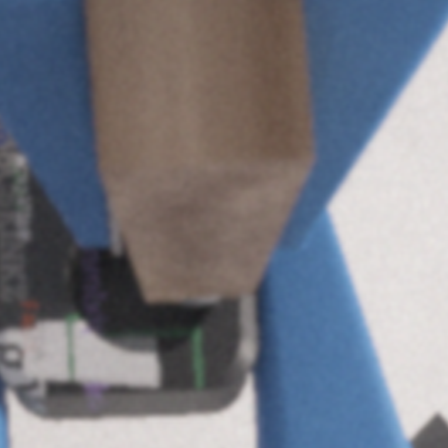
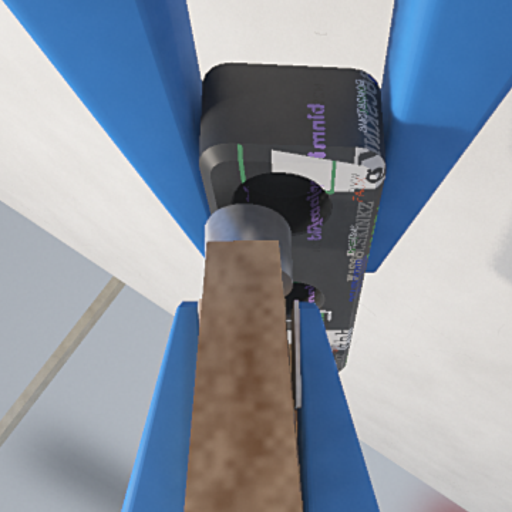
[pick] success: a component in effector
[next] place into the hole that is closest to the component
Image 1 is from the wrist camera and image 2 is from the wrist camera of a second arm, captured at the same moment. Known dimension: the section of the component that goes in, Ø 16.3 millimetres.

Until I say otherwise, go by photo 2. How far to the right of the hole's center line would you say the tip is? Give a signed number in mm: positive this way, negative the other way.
-6.4
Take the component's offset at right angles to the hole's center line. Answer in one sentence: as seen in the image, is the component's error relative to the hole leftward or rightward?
Its error is leftward.
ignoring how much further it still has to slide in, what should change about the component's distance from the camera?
make it closer
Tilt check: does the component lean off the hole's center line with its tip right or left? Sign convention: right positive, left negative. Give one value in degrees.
-1.1
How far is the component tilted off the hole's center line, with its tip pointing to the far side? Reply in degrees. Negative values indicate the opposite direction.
-0.8
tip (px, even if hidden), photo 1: (193, 240)
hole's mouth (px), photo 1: (141, 280)
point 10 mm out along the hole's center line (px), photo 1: (139, 255)
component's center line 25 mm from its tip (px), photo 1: (193, 160)
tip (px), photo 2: (248, 228)
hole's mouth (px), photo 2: (282, 207)
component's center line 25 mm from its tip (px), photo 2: (250, 349)
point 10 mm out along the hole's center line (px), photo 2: (283, 253)
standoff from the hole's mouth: 2.0 mm
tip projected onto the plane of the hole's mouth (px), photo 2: (248, 220)
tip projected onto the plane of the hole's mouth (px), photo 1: (193, 245)
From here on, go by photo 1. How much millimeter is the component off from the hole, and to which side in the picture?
6.5 mm to the right
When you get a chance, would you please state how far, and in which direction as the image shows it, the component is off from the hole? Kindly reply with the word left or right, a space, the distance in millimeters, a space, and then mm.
right 6.5 mm
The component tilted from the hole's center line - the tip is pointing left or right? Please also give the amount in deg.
1.1° right
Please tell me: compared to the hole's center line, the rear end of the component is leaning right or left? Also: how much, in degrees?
1.1° left
